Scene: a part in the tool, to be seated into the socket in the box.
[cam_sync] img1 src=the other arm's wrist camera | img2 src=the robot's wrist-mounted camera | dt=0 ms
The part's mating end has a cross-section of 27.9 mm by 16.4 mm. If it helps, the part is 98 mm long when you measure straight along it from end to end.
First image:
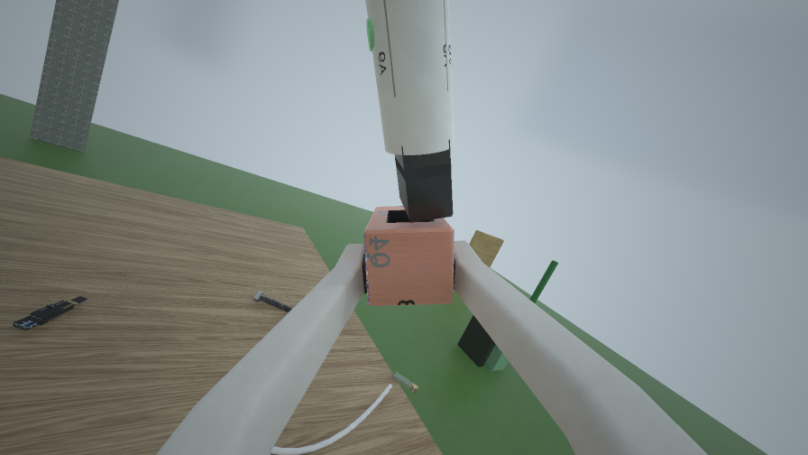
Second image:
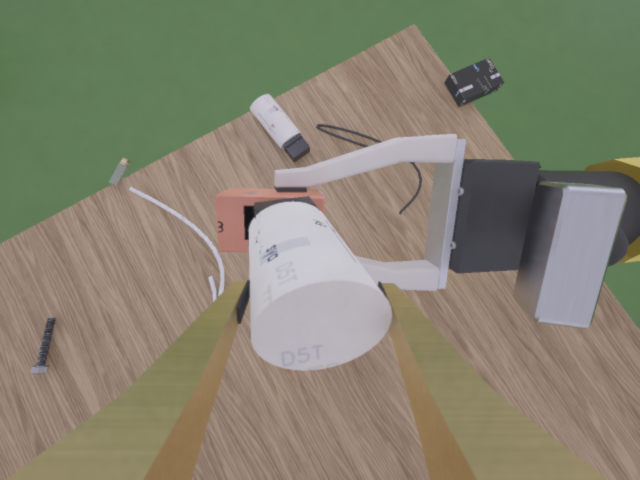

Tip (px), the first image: x=423, y=208
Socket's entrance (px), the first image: x=408, y=215
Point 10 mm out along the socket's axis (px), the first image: x=408, y=192
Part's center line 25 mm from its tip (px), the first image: x=418, y=146
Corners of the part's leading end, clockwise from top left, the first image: x=401, y=201, x=434, y=196, x=451, y=216, x=410, y=222
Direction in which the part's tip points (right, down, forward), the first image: [0.11, 0.91, 0.40]
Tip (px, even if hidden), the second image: x=283, y=213
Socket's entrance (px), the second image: x=272, y=223
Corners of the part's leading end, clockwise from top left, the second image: x=255, y=202, x=307, y=196, x=309, y=224, x=259, y=231
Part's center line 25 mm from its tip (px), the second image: x=288, y=229
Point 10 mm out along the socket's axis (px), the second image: x=270, y=227
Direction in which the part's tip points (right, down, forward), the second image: [-0.20, -0.36, 0.91]
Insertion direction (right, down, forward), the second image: [-0.01, -0.27, 0.96]
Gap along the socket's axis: 0.0040 m
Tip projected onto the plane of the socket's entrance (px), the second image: x=283, y=212
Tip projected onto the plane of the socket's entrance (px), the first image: x=424, y=217
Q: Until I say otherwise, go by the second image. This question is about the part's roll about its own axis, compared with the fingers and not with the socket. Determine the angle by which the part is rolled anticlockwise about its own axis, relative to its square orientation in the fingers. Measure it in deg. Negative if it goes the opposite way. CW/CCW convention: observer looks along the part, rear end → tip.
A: 5
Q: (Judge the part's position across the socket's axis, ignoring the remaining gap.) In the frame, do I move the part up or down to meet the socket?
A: down
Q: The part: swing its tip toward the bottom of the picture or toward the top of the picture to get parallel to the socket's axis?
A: Down
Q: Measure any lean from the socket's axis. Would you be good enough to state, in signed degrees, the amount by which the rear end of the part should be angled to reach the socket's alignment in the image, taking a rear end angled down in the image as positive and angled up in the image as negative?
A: -5°
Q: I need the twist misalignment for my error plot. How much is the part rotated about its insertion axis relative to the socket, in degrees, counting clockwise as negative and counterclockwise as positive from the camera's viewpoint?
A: 6°
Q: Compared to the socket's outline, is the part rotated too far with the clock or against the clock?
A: against
